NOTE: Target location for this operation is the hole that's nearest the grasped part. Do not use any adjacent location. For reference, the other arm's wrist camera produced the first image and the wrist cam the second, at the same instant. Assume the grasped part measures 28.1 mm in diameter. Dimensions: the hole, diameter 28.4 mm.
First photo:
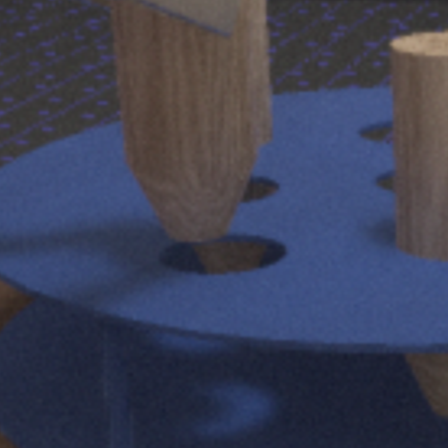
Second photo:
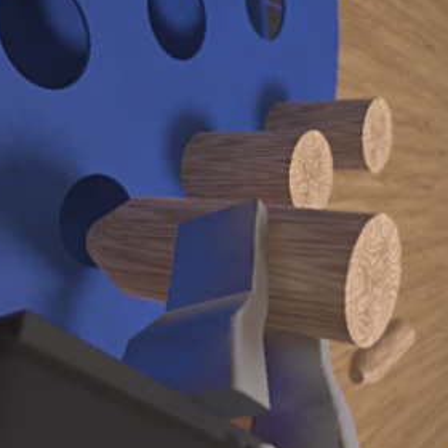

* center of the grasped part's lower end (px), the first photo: (198, 232)
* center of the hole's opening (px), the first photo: (223, 253)
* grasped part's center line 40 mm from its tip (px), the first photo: (183, 46)
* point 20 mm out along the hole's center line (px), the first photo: (216, 164)
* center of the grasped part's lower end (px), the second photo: (103, 241)
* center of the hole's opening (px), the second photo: (99, 221)
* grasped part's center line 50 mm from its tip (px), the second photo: (241, 261)
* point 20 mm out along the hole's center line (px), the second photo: (146, 227)
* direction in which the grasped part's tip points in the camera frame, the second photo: [-0.82, -0.14, 0.56]
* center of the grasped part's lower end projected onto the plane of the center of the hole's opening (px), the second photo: (90, 239)
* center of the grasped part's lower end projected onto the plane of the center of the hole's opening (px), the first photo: (200, 259)
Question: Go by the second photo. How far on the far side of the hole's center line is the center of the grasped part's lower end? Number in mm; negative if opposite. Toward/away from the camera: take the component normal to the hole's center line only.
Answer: -2.7
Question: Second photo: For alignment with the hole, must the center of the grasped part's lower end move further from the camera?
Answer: yes
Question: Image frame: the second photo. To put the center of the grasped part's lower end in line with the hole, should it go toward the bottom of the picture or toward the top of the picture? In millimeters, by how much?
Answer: up, 5.6 mm
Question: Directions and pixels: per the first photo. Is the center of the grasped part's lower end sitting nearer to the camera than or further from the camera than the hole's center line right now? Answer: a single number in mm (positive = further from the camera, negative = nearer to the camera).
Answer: -3.6
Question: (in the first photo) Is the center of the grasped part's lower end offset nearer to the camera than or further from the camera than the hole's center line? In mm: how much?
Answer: nearer, 3.6 mm
